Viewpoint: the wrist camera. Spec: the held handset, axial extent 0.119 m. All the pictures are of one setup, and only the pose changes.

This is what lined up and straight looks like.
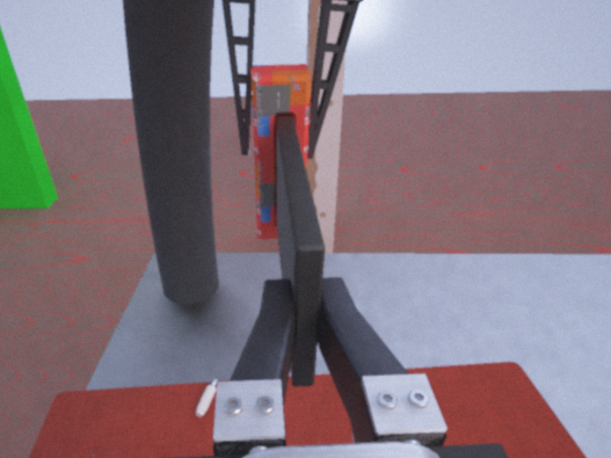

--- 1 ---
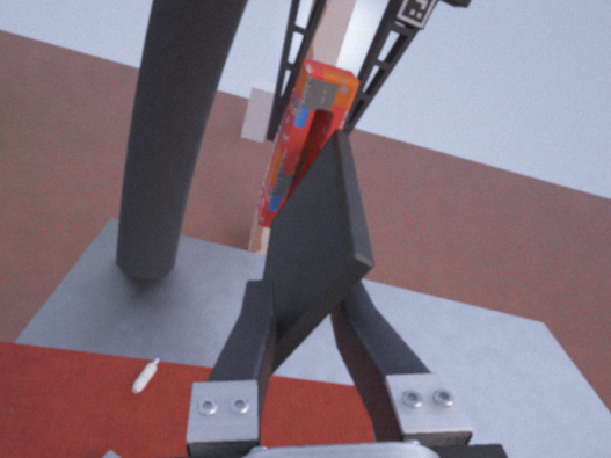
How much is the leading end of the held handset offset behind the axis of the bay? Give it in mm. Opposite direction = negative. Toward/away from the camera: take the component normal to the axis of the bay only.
4
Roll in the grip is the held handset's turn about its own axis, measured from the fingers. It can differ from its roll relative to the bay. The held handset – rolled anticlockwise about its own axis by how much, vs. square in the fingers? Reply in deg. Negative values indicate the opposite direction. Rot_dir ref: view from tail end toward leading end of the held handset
-31

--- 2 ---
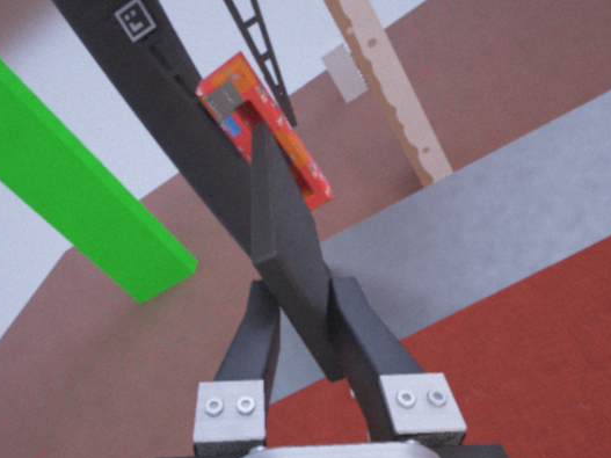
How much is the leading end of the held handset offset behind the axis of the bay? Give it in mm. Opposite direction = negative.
8
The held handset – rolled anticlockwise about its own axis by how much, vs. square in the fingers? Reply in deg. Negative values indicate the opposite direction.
25
